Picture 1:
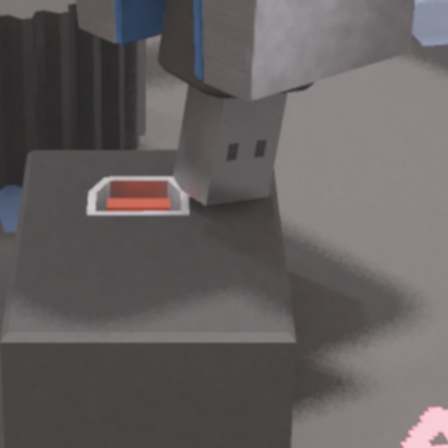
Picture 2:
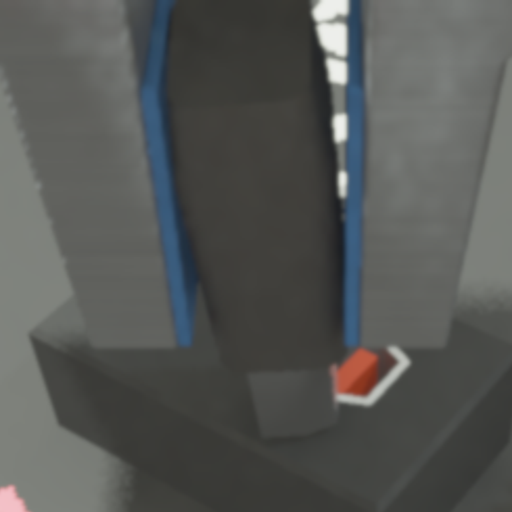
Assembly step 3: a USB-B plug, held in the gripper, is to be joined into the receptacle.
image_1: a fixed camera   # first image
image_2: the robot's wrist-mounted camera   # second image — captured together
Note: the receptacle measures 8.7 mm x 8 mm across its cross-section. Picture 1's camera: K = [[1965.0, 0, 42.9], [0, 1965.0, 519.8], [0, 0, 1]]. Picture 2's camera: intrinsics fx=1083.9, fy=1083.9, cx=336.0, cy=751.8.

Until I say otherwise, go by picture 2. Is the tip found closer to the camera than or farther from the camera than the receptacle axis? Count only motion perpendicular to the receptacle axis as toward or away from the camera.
Closer

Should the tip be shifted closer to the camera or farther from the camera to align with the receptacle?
Farther

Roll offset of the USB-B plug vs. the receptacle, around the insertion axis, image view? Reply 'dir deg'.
ccw 35

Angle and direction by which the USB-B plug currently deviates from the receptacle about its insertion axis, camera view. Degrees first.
35° counterclockwise

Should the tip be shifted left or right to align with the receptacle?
Right

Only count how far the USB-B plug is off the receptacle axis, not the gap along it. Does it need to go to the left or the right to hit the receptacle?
right

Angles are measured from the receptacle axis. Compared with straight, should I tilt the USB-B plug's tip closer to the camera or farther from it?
Closer to the camera.

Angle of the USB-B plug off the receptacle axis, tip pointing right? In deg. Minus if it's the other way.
+4

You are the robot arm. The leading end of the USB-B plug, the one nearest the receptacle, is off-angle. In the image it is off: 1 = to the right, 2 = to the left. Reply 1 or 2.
1

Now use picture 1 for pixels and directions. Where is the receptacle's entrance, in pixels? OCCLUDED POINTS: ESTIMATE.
(138, 195)

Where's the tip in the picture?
(215, 190)

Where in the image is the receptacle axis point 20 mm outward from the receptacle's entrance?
(138, 4)

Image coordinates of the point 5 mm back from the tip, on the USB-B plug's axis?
(223, 143)

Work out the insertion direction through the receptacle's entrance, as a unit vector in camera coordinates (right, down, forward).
[0.03, 0.84, 0.54]

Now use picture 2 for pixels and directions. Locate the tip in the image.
(300, 403)

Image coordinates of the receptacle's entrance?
(350, 364)

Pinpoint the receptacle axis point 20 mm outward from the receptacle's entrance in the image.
(348, 177)

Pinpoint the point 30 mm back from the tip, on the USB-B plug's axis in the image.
(253, 128)

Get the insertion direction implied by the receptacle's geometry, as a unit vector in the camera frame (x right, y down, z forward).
[0.02, 0.48, 0.88]

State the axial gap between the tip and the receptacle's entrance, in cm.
0.1 cm

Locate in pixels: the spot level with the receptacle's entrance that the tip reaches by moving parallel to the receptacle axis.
(300, 409)

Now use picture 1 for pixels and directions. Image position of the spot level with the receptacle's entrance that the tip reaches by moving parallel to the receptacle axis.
(215, 197)

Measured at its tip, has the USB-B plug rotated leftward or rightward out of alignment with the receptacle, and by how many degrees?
Leftward, 8°
